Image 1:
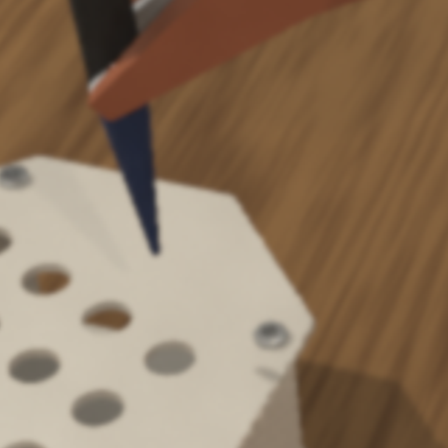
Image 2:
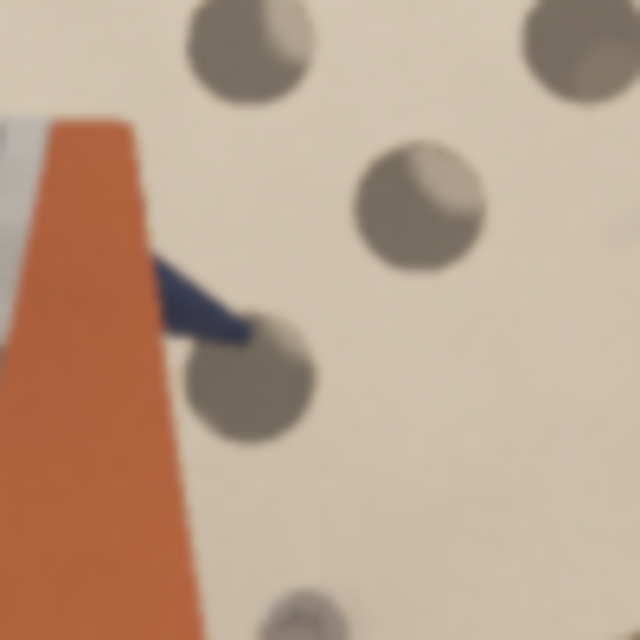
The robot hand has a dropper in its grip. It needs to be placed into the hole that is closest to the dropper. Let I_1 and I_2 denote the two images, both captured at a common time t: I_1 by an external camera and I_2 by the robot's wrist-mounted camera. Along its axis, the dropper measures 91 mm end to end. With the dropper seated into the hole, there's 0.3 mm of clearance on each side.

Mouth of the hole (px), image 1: x=170, y=358
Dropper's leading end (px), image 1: x=155, y=252
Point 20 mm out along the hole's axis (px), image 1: x=158, y=272
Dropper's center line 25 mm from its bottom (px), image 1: x=136, y=164
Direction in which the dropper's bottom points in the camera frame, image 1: [-0.03, 0.61, 0.79]
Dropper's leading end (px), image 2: x=240, y=333
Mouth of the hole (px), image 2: x=249, y=377
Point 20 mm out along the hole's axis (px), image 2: x=232, y=344
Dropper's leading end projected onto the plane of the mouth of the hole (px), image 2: x=260, y=375
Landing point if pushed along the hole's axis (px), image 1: x=169, y=355
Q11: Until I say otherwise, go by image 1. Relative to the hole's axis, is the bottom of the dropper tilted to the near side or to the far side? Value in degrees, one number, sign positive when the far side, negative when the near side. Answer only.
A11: +15
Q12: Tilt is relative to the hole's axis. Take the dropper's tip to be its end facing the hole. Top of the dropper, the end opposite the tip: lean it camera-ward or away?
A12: Away
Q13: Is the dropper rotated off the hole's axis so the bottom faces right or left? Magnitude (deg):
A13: 3° right
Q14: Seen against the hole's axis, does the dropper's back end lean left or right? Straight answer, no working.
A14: Left
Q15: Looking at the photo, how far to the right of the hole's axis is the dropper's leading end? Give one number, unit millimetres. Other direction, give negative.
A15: -0.1
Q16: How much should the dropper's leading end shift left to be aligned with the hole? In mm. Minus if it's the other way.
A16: -0.1
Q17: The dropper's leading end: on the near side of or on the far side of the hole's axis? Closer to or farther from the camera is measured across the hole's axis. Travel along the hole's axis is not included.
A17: Far side
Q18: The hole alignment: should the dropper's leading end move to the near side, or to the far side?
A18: Near side
